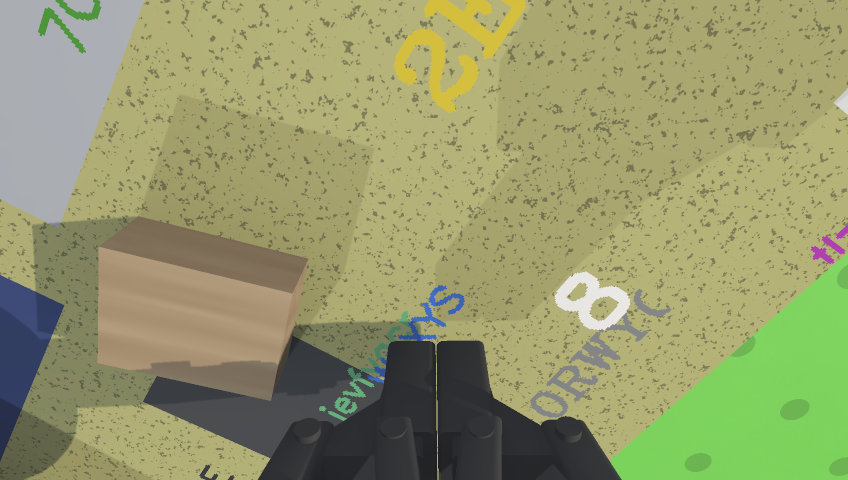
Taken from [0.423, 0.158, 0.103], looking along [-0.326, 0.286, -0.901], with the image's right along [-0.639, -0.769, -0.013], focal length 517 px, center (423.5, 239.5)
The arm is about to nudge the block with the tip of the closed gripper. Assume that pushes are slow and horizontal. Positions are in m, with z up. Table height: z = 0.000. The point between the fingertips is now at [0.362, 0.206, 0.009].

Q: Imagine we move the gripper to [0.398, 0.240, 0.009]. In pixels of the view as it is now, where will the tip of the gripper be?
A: [217, 344]

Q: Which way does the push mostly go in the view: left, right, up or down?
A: left

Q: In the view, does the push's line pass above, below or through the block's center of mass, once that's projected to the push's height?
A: Below it

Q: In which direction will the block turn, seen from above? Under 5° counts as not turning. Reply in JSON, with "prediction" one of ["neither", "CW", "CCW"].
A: {"prediction": "CW"}

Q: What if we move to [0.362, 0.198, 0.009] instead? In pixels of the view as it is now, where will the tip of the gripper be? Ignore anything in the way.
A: [464, 350]

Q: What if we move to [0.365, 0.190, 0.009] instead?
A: [483, 322]
